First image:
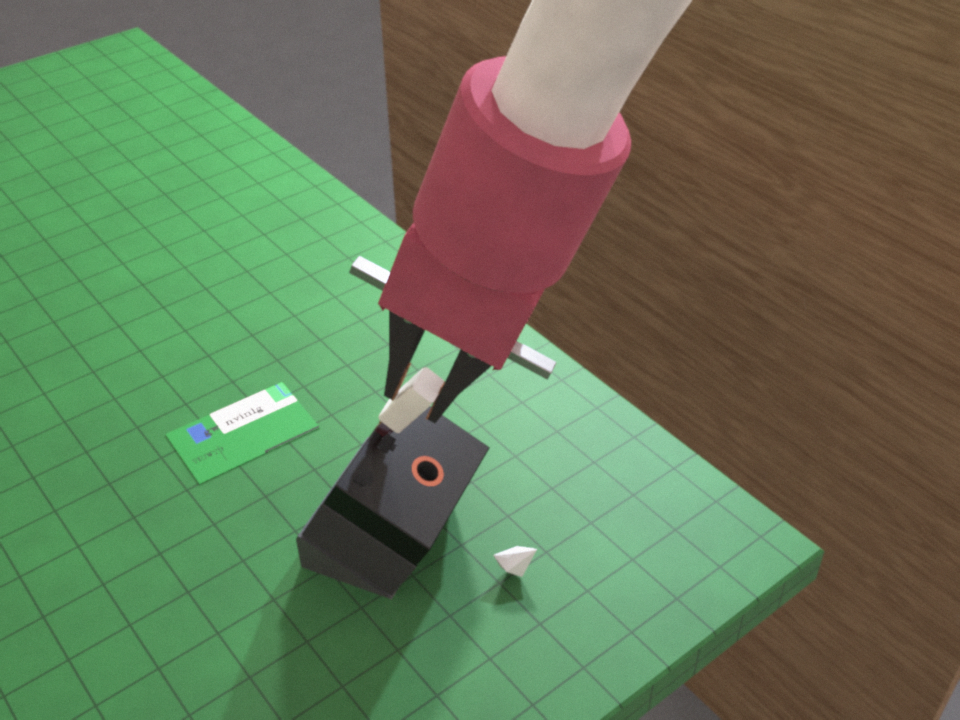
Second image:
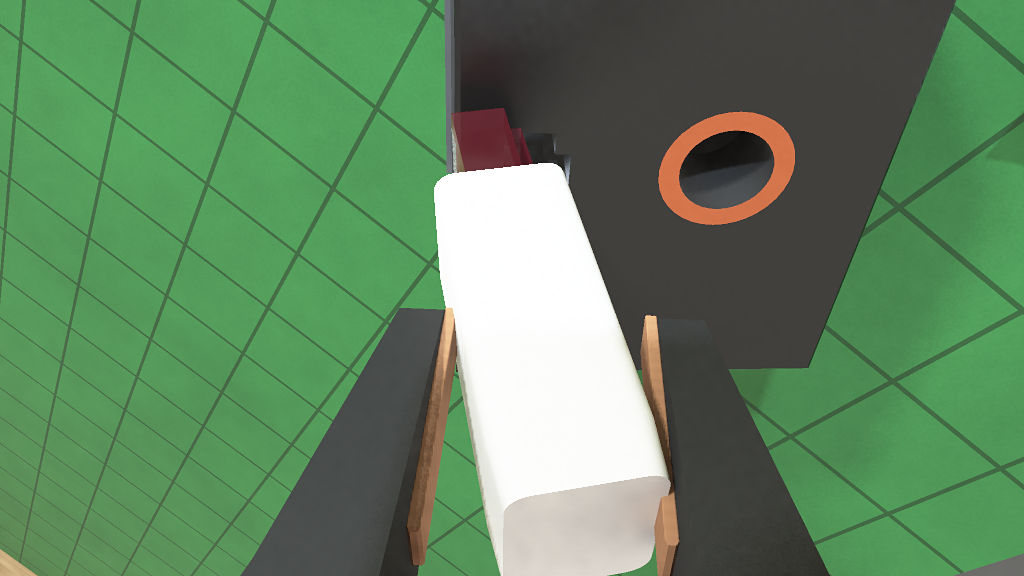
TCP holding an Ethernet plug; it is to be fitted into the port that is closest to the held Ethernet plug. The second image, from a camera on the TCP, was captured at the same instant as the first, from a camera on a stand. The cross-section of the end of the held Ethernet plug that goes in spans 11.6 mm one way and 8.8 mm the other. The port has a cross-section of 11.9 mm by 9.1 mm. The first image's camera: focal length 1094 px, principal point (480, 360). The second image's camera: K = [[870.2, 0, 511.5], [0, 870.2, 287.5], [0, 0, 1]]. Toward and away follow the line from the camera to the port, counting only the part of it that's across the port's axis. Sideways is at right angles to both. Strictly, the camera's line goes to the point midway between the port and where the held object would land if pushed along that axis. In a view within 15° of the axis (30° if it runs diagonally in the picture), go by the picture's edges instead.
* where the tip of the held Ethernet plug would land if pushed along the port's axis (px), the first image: (381, 429)
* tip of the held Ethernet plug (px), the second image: (478, 147)
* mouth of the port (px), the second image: (528, 170)
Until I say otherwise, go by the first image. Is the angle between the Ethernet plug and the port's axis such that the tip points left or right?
left
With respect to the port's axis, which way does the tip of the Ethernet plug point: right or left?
left
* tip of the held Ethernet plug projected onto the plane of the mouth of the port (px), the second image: (477, 133)
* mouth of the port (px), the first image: (386, 443)
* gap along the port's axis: 3.2 mm
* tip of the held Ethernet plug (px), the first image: (383, 426)
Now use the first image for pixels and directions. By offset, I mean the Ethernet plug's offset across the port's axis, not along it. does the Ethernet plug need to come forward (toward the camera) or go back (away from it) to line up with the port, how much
forward, 5.9 mm
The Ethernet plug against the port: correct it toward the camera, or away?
toward the camera
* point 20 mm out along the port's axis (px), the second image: (539, 267)
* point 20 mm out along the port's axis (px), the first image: (399, 424)
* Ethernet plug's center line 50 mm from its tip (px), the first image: (424, 388)
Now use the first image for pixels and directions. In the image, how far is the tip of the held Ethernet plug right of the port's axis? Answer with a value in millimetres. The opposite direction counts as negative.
-6.9
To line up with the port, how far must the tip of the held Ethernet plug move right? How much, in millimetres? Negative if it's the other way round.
+6.9
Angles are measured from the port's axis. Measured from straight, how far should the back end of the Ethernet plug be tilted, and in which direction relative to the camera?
4°, away from the camera
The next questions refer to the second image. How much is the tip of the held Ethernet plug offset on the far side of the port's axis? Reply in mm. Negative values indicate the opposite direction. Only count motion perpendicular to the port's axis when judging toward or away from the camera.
-6.5
